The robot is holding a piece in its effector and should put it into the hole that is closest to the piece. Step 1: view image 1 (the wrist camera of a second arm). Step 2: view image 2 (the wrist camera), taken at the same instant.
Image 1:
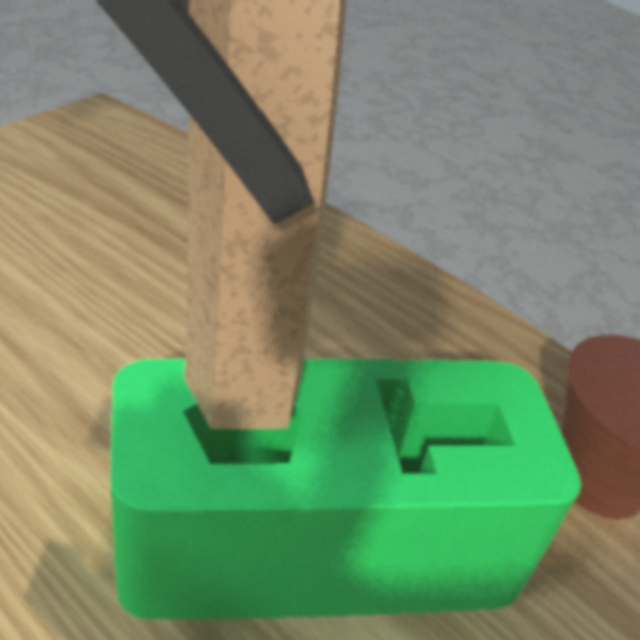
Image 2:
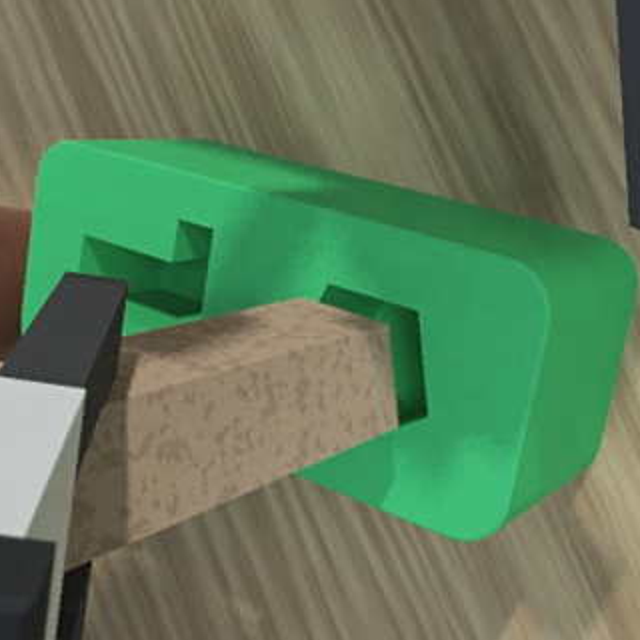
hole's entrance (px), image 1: [245, 424]
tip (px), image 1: [244, 391]
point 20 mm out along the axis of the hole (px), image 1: [250, 370]
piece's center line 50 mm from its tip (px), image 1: [259, 231]
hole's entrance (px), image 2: [359, 364]
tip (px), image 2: [332, 376]
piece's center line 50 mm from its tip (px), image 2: [173, 428]
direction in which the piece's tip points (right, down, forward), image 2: [0.57, -0.12, 0.81]
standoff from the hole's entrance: 12.5 mm
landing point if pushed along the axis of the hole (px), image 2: [363, 366]
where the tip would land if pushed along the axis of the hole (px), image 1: [241, 424]
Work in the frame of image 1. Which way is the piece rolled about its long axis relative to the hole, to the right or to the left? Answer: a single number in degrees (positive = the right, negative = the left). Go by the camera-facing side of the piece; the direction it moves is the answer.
0
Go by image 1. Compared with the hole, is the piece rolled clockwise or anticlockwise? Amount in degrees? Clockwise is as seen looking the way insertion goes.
0°
